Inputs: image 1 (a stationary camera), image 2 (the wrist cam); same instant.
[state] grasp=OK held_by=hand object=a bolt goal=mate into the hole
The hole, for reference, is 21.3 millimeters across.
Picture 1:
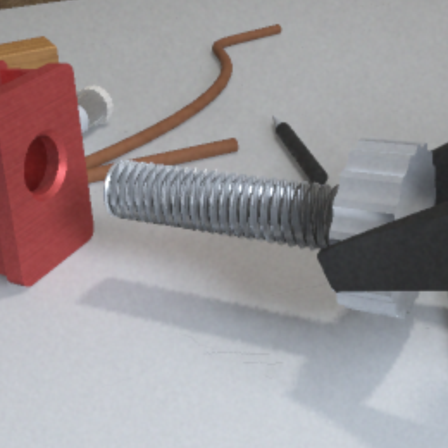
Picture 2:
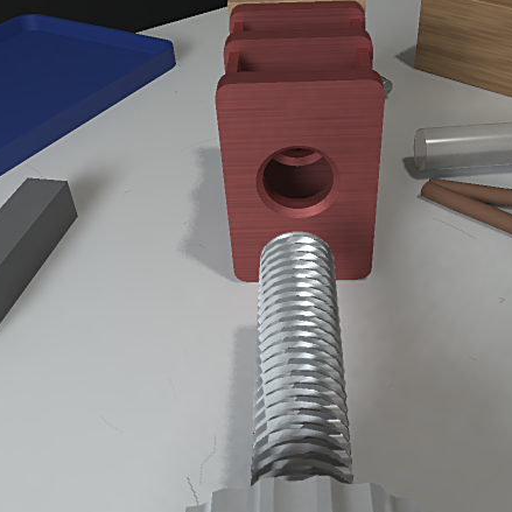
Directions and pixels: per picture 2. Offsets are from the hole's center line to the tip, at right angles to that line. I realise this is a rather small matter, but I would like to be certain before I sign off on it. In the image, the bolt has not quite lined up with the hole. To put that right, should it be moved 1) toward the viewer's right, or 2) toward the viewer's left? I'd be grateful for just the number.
1

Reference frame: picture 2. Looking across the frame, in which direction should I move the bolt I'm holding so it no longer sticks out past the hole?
To the right.

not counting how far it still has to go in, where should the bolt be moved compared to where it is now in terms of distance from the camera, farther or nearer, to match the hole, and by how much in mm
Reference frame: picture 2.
nearer, 4.4 mm
